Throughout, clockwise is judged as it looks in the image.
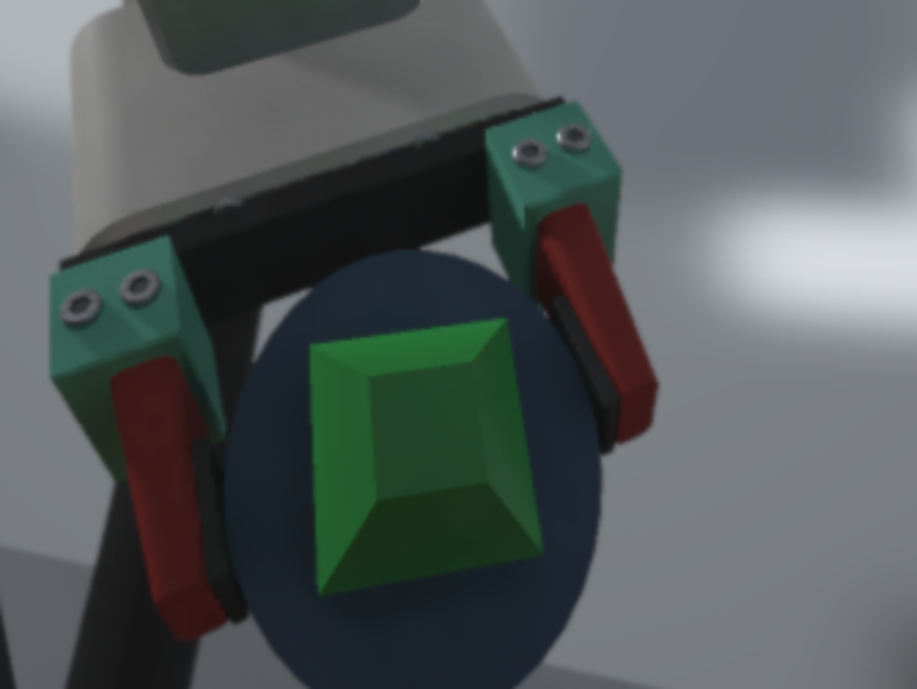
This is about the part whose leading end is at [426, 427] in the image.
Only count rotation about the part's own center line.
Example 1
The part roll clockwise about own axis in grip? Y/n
yes
